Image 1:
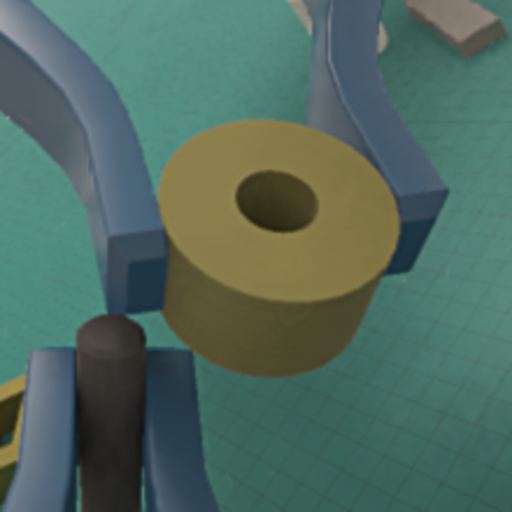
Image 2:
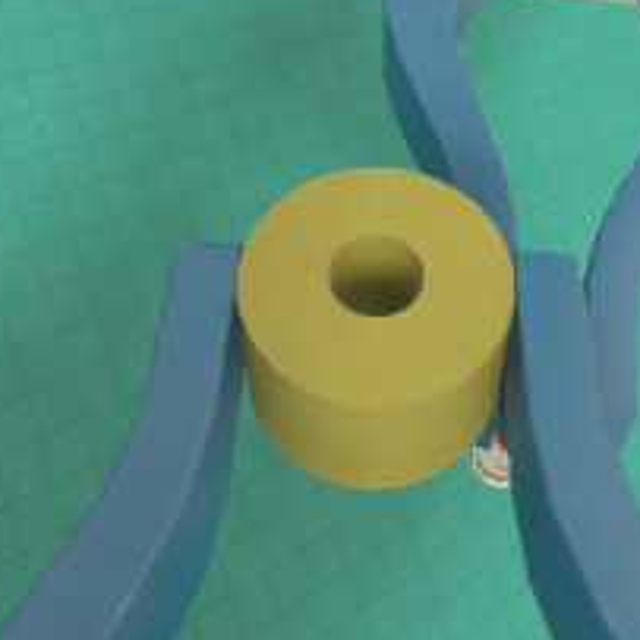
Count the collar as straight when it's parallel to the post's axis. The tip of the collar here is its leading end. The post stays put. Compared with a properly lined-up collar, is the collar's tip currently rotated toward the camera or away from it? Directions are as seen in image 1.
The tip is rotated 20° away from the camera.
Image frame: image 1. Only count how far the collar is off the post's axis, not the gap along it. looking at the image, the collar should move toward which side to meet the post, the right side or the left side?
the left side
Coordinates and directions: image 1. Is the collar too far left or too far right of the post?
right
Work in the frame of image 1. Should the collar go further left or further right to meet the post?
left
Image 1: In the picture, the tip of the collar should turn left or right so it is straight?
right
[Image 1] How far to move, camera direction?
5.8 mm toward the camera.
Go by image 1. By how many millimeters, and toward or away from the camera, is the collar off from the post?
5.8 mm away from the camera.
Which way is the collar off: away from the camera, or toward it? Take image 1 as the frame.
away
